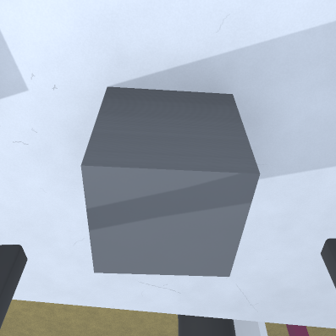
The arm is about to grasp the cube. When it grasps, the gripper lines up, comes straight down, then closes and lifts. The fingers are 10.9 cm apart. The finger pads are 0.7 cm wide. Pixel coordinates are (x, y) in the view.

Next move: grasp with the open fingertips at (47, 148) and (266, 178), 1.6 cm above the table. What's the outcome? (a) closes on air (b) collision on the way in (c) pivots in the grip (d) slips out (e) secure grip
e
